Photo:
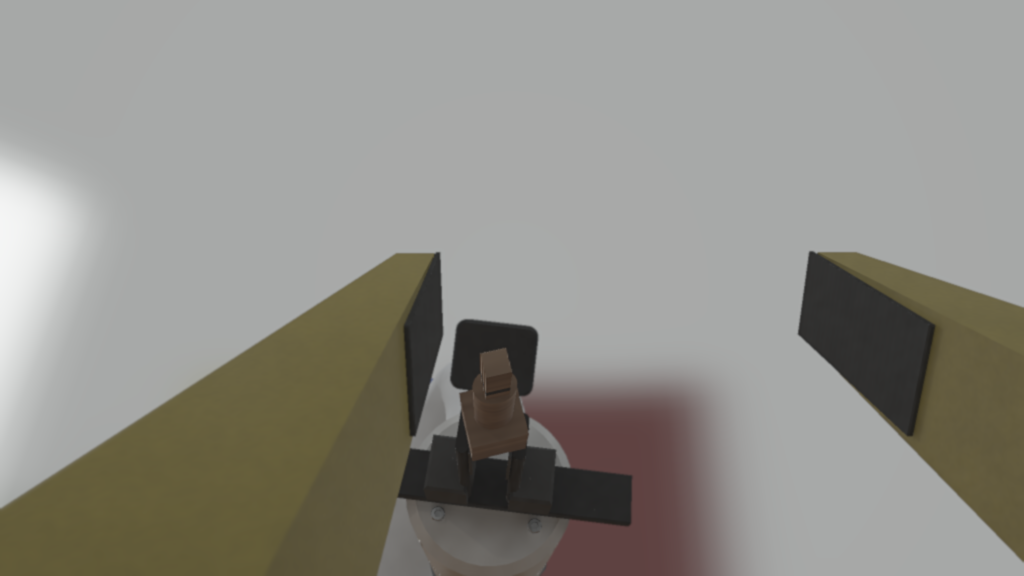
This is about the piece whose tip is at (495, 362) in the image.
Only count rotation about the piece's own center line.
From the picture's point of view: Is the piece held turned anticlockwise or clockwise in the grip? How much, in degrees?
20.5 deg anticlockwise
